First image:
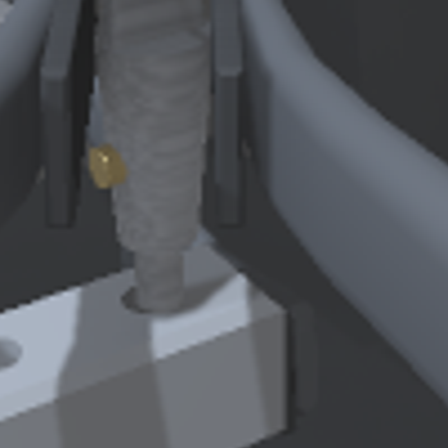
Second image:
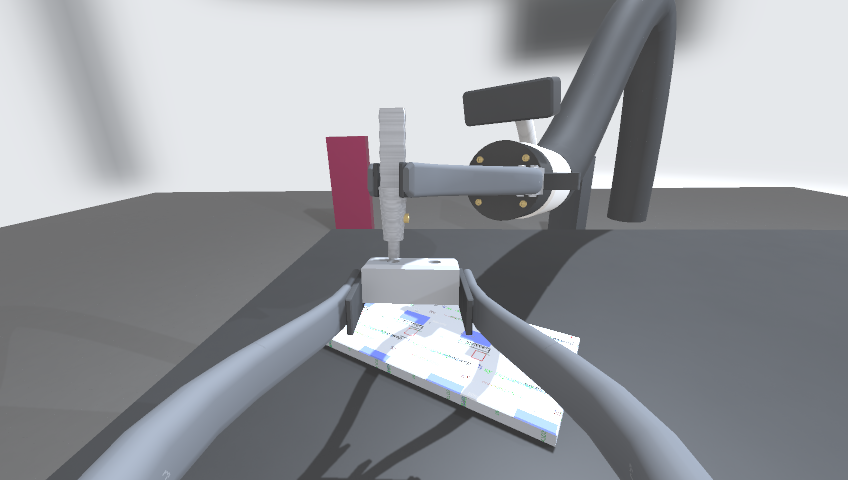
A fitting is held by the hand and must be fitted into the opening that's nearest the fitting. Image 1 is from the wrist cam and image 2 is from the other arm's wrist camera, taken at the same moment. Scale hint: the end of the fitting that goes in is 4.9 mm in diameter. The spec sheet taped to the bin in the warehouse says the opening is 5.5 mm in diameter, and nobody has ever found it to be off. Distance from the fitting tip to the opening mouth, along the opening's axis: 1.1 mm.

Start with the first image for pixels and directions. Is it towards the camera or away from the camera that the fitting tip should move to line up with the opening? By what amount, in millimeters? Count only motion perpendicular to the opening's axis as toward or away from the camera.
2.0 mm away

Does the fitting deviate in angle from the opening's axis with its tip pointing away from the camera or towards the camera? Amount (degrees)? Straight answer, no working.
0°

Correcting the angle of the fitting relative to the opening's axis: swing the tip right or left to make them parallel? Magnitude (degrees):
0°

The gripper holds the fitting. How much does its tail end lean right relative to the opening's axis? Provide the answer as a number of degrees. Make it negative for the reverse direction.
0
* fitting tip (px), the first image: (159, 299)
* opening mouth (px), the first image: (147, 298)
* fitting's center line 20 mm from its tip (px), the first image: (155, 122)
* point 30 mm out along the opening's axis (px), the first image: (141, 32)
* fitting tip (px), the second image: (393, 257)
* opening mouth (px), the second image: (393, 261)
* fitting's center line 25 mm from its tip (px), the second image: (393, 198)
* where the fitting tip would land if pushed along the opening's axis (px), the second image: (393, 259)
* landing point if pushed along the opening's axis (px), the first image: (159, 309)
